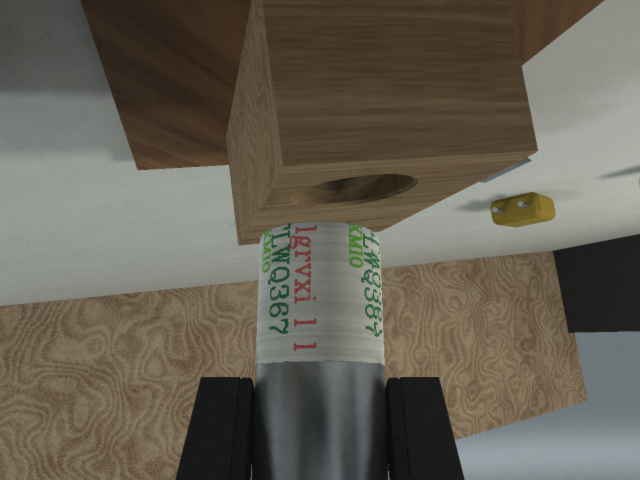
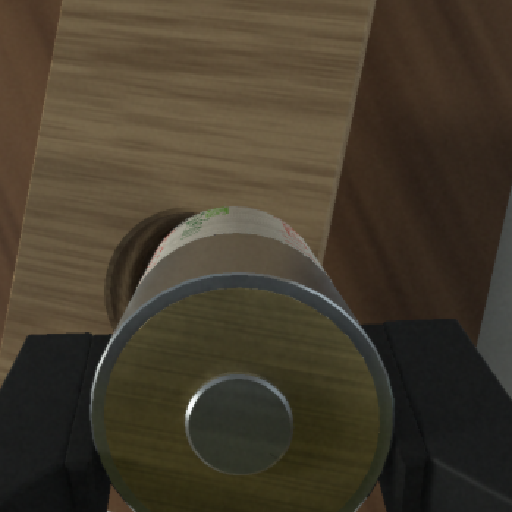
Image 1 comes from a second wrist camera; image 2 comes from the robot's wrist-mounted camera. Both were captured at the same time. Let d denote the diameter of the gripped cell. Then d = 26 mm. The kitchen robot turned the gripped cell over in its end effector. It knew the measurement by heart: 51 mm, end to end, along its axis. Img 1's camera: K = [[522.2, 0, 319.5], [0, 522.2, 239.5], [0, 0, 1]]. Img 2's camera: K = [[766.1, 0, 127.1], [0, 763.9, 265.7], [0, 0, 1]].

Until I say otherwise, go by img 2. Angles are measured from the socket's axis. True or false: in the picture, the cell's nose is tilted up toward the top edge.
True
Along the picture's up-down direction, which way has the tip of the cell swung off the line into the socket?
Upward
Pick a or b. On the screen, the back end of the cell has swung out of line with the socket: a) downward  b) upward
a
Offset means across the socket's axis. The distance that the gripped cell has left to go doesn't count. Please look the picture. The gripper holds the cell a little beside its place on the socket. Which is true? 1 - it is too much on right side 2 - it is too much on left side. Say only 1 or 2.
1
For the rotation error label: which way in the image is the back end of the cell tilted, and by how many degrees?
Right, 8°
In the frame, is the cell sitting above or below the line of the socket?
Above
